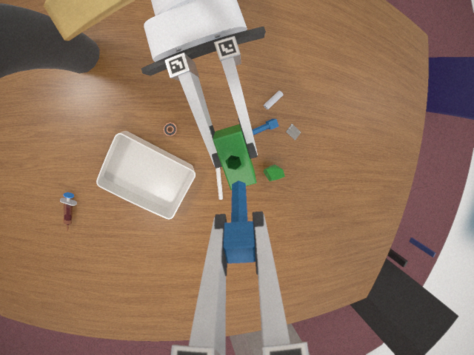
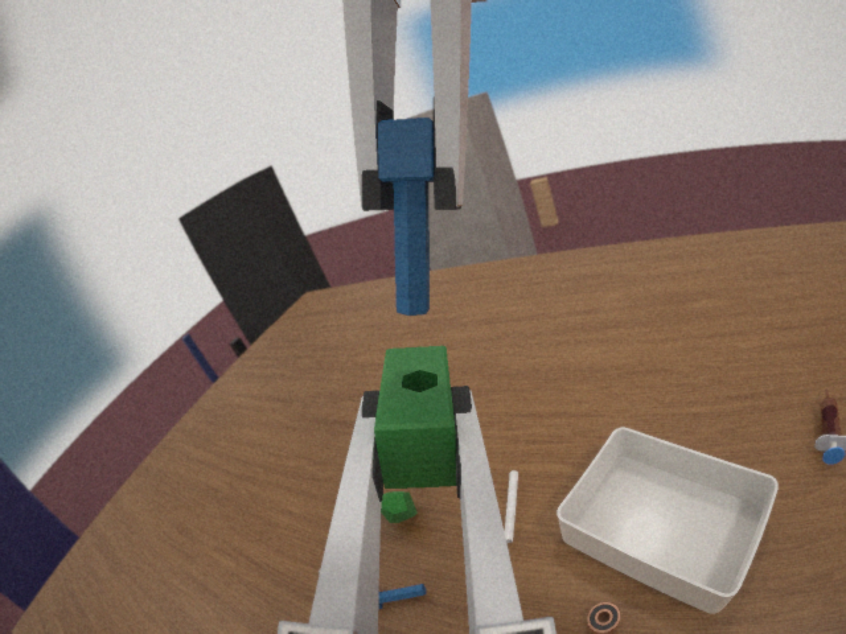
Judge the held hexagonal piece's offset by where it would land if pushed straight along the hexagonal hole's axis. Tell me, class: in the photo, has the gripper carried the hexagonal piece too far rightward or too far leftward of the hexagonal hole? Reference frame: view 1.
It has carried it too far rightward.
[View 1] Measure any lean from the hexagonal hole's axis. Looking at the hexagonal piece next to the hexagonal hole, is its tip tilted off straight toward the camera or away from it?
Its tip is tilted off toward the camera.
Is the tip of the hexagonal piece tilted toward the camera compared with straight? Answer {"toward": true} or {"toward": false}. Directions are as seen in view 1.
{"toward": true}
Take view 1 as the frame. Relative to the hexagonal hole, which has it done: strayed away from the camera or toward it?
away
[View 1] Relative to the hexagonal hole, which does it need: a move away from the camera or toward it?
toward
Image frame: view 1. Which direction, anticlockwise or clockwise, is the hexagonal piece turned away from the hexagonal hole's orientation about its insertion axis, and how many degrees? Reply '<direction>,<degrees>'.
clockwise,11.8
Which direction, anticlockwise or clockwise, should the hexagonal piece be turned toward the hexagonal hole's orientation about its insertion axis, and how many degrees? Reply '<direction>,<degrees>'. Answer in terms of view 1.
anticlockwise,11.8
